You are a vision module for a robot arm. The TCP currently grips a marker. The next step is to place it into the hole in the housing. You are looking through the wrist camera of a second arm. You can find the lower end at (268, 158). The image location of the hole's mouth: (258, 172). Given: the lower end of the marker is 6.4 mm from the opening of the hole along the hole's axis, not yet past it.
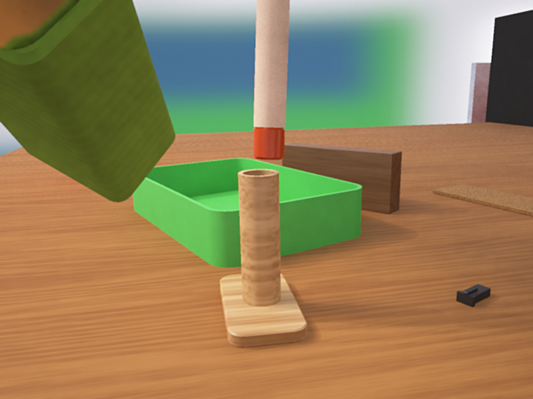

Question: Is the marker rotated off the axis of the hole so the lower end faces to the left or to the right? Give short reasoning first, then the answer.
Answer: Lower end at (268, 158)
50 mm back along its center line: (272, 37)
If it were straight, that would be at (266, 36)
The difference has a component of 6.2 px to the right
At about 2.45 px/mm, that's 6.2 / 2.45 = 2.5 mm
Its upper end leans asin(2.5 / 50) = 3° that way, so its lower end points to the left
=> Left
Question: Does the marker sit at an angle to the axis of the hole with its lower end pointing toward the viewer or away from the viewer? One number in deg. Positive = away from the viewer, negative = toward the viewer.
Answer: -3
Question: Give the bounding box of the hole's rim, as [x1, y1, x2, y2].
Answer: [242, 169, 274, 175]
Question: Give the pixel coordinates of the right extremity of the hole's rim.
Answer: (274, 172)
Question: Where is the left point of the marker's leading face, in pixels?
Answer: (255, 158)
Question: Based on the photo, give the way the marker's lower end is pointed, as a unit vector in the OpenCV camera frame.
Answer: [-0.03, 0.98, 0.18]
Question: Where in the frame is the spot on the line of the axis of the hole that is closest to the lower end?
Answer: (258, 158)
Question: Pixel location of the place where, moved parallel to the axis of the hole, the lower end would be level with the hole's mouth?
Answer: (268, 173)
